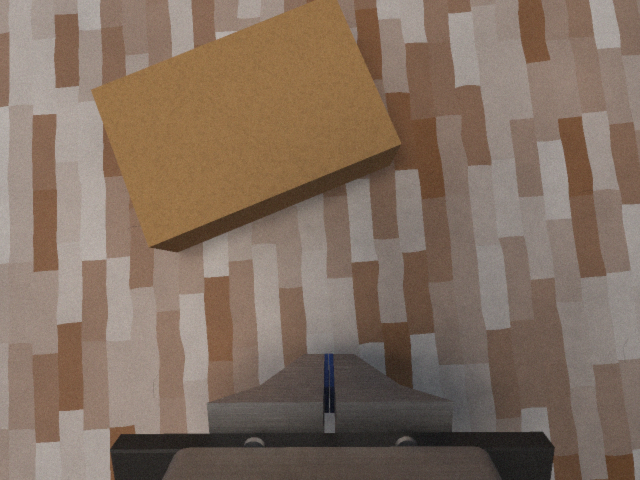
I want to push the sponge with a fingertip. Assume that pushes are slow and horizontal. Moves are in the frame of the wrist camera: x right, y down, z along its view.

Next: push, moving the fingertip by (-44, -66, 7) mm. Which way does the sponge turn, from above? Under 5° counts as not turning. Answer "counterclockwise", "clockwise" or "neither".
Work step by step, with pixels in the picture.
The push goes from (328, 365) to (209, 180).
In the picture, it goes mostly up.
The center of mass is at (250, 130). Projected to the push's height, it's at (248, 125).
The push's line passes left of the center of mass.
Pushing up, left of the center of mass, turns it clockwise.
Answer: clockwise
